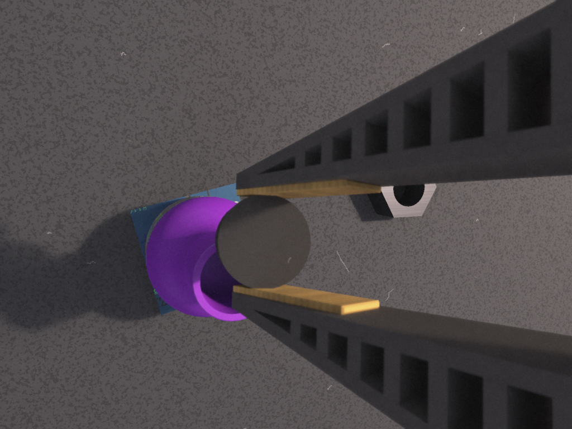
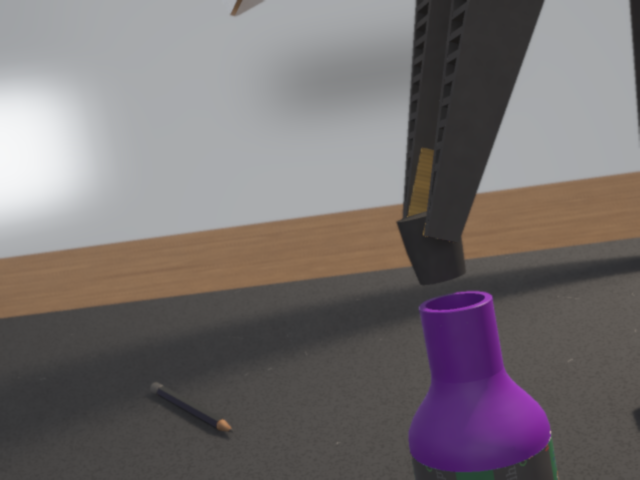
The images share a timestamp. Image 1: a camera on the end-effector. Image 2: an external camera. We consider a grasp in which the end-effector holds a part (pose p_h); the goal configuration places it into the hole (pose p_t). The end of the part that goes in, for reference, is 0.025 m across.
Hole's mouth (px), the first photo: [235, 279]
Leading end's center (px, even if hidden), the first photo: [246, 239]
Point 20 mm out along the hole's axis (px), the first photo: [248, 292]
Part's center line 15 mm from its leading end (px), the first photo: [255, 240]
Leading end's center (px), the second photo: [442, 278]
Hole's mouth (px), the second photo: [454, 301]
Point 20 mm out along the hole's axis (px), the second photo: [447, 255]
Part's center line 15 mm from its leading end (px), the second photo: [433, 245]
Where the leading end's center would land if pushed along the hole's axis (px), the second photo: [445, 294]
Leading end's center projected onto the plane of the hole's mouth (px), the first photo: [241, 237]
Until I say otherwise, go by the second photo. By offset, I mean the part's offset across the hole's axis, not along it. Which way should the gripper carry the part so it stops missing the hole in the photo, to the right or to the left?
It should carry it to the right.
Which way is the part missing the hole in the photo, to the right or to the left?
It's missing it to the left.
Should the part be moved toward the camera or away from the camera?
toward the camera
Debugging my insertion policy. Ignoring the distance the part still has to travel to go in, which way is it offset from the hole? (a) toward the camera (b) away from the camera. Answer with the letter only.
b
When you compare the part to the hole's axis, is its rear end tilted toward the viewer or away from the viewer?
Away
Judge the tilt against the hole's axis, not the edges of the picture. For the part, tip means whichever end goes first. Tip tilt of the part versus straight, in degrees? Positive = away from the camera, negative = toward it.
-3°
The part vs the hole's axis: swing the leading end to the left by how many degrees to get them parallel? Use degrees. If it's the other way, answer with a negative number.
5
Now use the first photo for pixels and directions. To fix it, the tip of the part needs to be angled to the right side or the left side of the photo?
It needs to be angled to the left side.
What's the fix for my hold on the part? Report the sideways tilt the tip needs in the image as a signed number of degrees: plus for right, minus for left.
-4°
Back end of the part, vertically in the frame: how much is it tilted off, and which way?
5°, up
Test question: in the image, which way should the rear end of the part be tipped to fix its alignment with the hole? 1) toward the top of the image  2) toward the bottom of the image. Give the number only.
2
